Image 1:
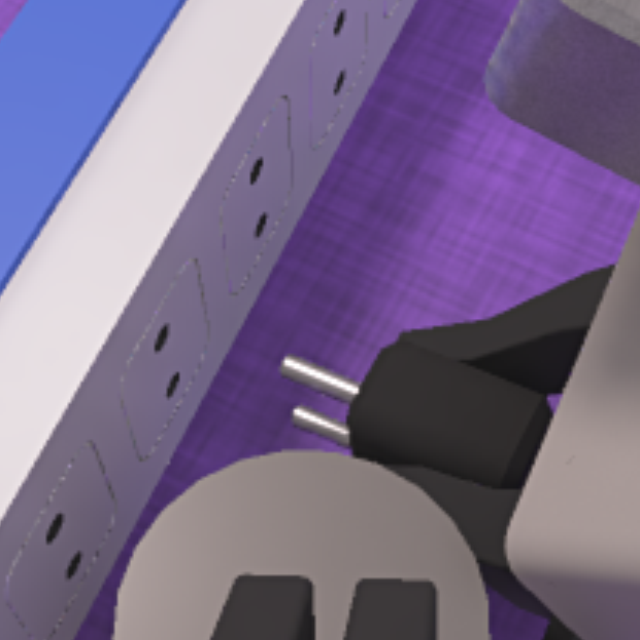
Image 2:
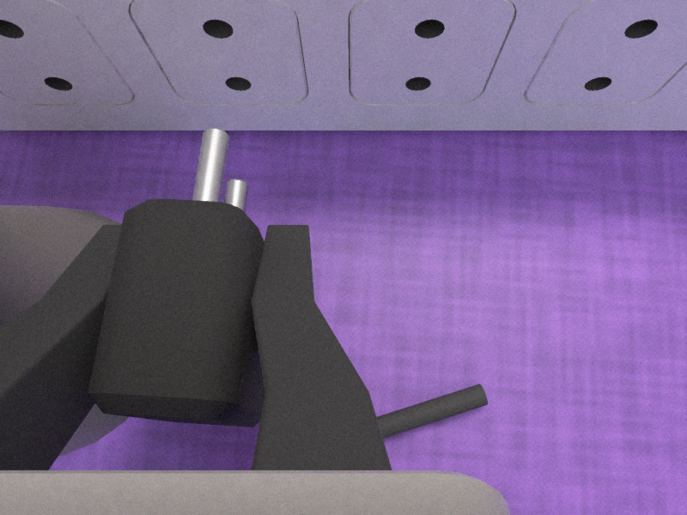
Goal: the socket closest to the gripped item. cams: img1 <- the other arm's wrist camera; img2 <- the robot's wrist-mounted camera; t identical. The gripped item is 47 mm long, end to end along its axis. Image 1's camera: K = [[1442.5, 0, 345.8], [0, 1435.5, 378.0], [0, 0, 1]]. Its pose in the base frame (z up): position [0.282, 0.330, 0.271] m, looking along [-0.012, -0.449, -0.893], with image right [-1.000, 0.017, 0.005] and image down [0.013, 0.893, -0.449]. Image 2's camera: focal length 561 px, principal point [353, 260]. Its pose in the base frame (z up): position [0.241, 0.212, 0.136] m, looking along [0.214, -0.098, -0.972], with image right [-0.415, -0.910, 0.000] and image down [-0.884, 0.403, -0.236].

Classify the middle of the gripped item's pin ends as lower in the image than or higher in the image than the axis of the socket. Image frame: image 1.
higher

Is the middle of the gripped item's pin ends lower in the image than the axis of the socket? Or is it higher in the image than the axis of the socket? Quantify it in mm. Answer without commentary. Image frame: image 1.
higher, 4 mm

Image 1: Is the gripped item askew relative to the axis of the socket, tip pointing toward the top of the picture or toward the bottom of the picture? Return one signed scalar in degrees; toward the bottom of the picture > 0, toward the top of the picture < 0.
-1

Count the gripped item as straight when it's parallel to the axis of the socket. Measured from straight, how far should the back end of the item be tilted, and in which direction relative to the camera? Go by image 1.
5°, away from the camera

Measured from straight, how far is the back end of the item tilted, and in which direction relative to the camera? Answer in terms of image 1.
5°, toward the camera

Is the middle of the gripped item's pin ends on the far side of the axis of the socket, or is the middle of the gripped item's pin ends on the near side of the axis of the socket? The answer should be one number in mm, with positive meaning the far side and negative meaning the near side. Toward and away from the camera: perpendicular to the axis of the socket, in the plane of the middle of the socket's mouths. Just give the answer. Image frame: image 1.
-3

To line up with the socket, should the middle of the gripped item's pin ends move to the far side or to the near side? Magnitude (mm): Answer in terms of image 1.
far side, 3 mm
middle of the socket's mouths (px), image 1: [167, 362]
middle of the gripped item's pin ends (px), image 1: [289, 390]
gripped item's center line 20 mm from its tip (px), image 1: [389, 432]
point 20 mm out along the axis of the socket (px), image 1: [265, 401]
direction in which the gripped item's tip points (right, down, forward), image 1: [-0.89, -0.37, 0.27]
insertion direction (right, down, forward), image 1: [-0.92, -0.36, 0.18]
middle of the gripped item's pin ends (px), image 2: [228, 159]
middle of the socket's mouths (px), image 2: [229, 58]
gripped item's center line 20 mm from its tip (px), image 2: [213, 261]
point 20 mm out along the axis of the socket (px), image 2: [223, 149]
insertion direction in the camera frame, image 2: [0.00, -0.97, 0.24]
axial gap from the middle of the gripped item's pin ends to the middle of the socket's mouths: 24 mm
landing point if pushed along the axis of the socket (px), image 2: [234, 46]
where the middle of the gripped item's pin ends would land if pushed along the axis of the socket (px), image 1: [170, 343]

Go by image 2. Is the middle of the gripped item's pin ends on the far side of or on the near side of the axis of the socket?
near side

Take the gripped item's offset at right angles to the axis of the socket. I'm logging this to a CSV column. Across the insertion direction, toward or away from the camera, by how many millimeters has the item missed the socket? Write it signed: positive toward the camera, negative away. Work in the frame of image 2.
5
